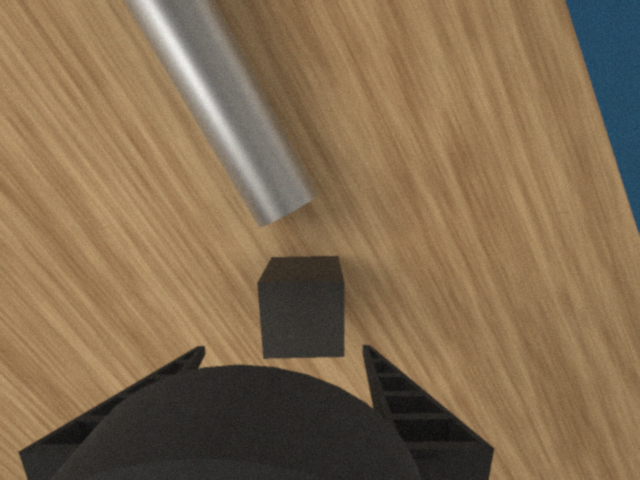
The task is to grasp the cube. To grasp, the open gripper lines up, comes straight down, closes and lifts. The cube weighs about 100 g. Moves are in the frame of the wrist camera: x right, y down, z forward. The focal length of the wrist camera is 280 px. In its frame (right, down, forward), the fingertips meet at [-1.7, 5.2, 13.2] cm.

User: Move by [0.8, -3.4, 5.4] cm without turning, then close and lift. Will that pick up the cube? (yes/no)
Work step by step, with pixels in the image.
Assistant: Open fingertips: [251, 267] and [362, 266]
Their height above the table: 1.6 cm
Way in: clear.
The fingers overlap it by 3.2 cm from their tips.
Width at the pads: 4.7 cm
Once gripped, the pads press on it head-on.
Weight: about 100 g
Center of mass: [304, 302], 2.4 cm horizontally from the middle of where it's gripped
The pads can hold that.
Answer: yes
